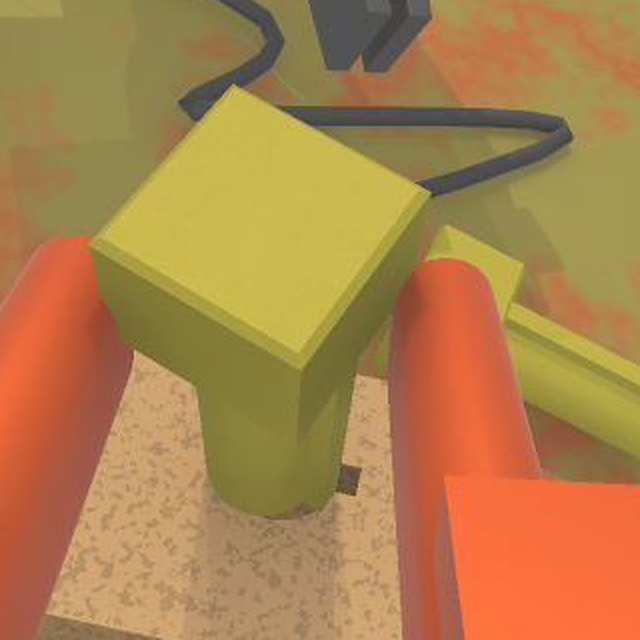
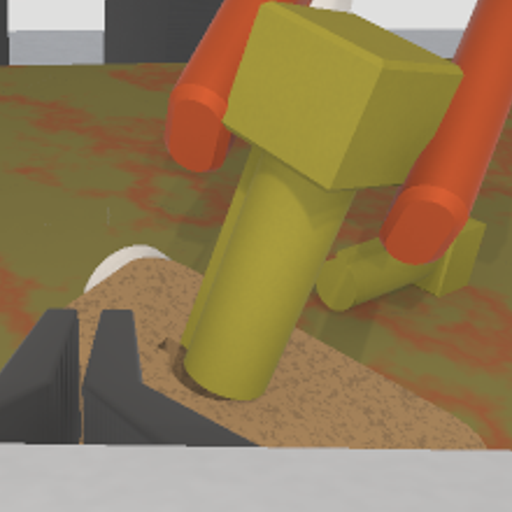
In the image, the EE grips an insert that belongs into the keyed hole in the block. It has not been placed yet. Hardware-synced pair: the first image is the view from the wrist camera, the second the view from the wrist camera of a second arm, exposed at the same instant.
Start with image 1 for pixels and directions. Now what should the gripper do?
Swing the insert's back end 6 degrees farther from the camera, pivoting on its tip. Twist it 20 degrees counterclockwise, as seen from its back end. Shift the insert 2.9 mm right. Then guide it straight in.
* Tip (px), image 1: [264, 460]
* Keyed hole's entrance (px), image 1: [283, 466]
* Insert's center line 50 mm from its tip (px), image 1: [264, 299]
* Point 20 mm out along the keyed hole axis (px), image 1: [284, 400]
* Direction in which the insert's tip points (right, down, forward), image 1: [-0.09, 0.46, 0.88]
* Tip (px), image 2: [225, 372]
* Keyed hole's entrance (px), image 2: [211, 370]
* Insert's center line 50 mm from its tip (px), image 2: [322, 139]
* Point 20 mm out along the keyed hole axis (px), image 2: [243, 291]
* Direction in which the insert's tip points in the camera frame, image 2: [-0.29, 0.77, 0.57]
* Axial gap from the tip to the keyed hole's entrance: 1.1 mm
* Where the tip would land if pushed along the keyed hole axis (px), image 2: [223, 376]
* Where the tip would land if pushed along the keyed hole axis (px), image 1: [264, 463]
